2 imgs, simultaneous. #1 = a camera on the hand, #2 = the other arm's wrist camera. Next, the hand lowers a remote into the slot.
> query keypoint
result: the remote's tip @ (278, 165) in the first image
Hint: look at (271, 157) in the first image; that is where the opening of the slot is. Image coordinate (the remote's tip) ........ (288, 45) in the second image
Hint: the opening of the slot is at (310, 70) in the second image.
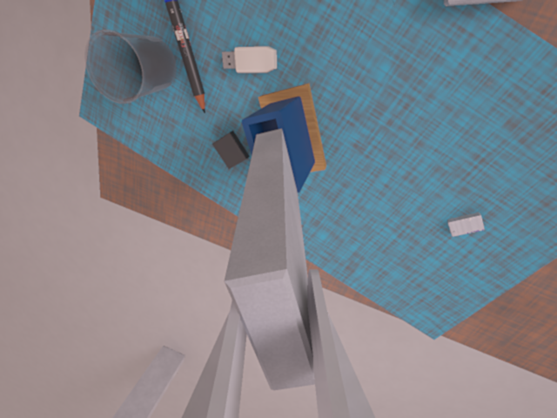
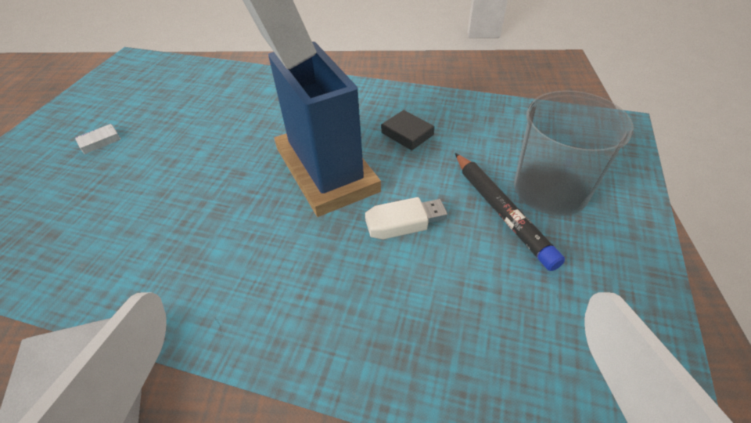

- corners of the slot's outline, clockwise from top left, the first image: (248, 124), (275, 118), (293, 187), (268, 191)
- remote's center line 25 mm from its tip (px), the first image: (278, 181)
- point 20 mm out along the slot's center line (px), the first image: (262, 167)
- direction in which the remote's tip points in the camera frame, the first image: [0.00, -0.48, 0.88]
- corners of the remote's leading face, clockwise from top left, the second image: (265, 37), (287, 25), (314, 55), (290, 69)
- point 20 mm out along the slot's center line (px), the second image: (304, 31)
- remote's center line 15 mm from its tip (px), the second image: (273, 16)
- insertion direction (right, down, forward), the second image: [0.03, 0.67, 0.75]
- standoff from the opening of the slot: 14.4 mm
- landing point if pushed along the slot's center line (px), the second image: (293, 72)
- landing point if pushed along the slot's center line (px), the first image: (284, 157)
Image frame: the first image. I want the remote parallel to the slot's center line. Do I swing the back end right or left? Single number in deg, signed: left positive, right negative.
16
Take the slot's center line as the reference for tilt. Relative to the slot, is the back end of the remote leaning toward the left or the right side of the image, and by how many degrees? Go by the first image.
Toward the right side, 16 degrees
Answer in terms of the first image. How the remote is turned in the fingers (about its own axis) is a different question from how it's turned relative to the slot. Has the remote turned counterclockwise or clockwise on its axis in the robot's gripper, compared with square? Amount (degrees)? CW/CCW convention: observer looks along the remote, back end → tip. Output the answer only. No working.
14 deg counterclockwise
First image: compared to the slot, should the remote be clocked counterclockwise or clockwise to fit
counterclockwise
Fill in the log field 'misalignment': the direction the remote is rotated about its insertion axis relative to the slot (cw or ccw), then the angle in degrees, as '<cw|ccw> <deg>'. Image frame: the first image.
cw 2
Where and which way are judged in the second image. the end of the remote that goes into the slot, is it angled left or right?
right
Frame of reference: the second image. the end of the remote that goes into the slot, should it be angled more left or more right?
left
